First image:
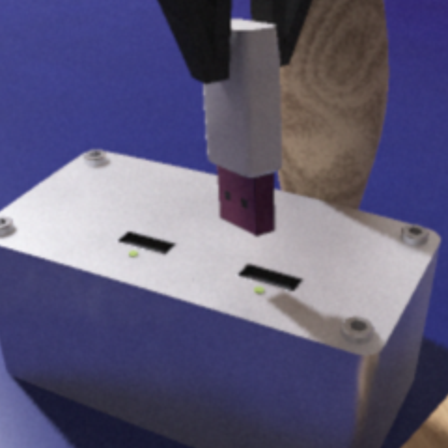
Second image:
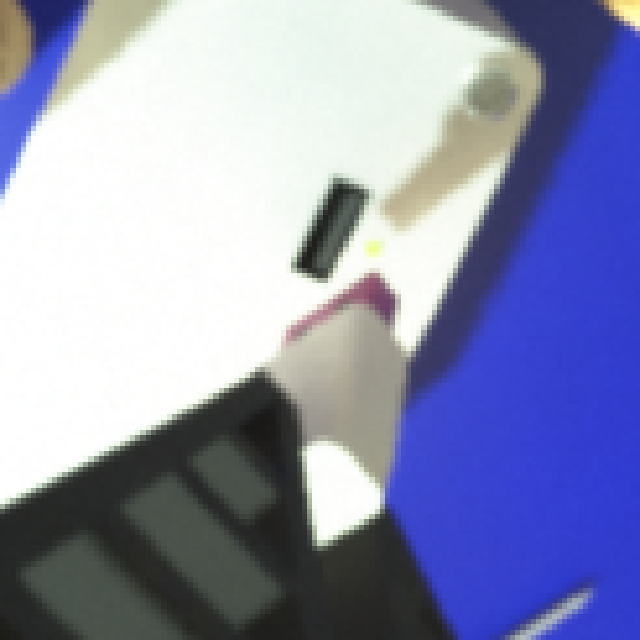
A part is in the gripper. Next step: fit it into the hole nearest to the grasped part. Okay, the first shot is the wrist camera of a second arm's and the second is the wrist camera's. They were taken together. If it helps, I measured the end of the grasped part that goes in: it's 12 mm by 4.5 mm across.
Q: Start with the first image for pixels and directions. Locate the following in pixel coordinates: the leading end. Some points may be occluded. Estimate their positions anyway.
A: [247, 224]

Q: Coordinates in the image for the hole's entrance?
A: [270, 277]

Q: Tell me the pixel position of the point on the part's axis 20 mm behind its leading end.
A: [242, 122]

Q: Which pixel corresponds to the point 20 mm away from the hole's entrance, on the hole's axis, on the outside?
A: [273, 188]

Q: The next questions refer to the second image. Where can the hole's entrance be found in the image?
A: [330, 231]

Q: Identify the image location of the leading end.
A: [342, 312]

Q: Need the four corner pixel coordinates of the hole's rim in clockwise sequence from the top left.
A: [334, 174], [373, 191], [327, 286], [288, 270]

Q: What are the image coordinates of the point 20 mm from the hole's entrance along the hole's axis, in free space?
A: [334, 296]

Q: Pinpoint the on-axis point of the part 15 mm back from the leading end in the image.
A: [325, 378]

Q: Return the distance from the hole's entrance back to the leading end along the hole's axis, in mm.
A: 12.5

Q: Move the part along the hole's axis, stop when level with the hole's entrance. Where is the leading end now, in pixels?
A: [339, 270]

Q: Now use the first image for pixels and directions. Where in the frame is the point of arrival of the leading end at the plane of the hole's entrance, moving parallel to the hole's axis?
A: [246, 279]

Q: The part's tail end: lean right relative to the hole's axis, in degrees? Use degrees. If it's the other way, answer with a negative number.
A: -3

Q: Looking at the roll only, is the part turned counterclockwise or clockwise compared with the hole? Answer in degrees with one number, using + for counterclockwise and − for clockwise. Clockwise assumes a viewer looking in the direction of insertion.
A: -28

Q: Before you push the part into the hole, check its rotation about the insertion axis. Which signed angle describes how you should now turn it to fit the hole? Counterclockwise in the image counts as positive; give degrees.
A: +28°

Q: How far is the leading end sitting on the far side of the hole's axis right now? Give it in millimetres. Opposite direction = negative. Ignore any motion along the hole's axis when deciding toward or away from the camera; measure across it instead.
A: -1.0

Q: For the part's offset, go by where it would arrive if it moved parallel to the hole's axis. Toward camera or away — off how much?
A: 1.0 mm toward the camera.

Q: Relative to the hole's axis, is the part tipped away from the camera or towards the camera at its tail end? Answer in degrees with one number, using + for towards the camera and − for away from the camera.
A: -7

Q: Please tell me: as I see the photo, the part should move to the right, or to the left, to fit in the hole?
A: To the right

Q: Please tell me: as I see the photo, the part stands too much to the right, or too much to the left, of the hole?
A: Too much to the left
